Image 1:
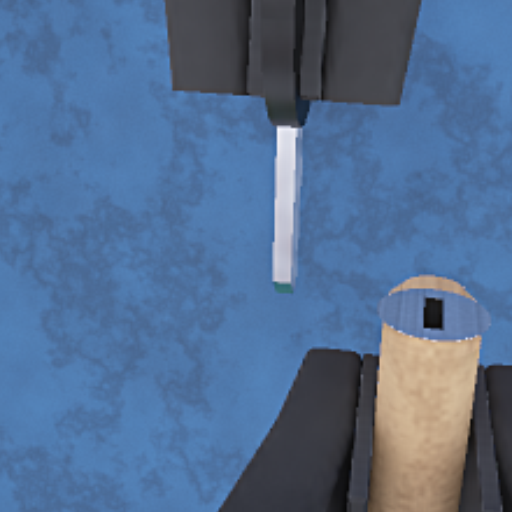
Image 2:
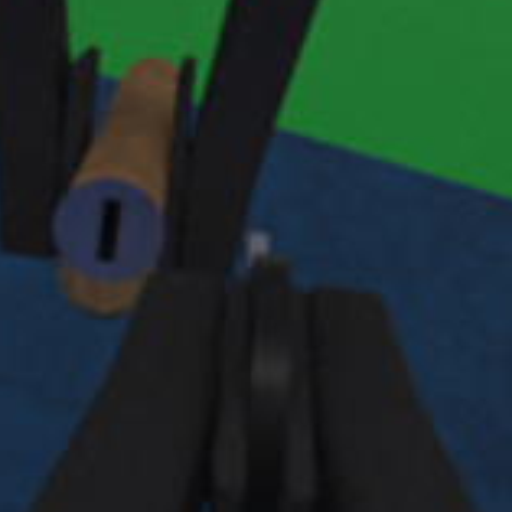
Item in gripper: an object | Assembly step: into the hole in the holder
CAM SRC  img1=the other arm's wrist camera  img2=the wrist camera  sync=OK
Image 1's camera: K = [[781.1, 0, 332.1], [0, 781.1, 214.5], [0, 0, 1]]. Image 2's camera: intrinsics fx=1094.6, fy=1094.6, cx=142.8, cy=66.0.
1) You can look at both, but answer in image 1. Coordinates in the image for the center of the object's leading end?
(286, 288)
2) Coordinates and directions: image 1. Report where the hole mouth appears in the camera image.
(433, 313)
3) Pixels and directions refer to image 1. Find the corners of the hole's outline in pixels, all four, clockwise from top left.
(424, 297), (443, 299), (443, 330), (423, 328)
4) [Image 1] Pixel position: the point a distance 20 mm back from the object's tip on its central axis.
(290, 141)
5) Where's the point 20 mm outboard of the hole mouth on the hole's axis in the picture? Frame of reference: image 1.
(449, 164)
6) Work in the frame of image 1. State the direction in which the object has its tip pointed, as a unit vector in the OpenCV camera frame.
[-0.05, 0.93, 0.35]
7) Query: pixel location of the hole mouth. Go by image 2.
(109, 230)
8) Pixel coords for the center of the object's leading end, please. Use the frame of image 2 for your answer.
(254, 256)
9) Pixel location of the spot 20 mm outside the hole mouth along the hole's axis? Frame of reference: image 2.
(88, 295)
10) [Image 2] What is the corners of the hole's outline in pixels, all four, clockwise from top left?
(103, 197), (122, 200), (114, 263), (95, 260)
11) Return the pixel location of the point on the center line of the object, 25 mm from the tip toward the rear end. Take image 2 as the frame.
(257, 344)
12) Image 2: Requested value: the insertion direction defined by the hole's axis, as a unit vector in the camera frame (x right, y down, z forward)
[0.09, -0.23, 0.97]
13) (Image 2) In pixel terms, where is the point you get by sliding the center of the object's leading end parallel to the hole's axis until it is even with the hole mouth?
(254, 253)
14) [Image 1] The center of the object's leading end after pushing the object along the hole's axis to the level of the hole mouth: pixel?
(285, 296)
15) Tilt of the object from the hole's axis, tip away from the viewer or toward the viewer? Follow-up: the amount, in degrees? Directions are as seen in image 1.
1 degree away
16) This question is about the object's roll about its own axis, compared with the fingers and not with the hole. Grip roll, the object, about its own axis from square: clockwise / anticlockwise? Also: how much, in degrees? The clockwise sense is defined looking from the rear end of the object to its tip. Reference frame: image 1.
0 degrees
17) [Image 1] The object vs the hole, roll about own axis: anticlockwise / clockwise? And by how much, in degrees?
3 degrees anticlockwise
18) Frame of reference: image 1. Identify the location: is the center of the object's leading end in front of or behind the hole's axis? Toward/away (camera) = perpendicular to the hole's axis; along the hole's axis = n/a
Behind
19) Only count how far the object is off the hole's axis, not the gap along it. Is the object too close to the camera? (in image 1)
No.
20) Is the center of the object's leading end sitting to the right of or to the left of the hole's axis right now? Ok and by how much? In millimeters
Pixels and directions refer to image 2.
19.5 mm right
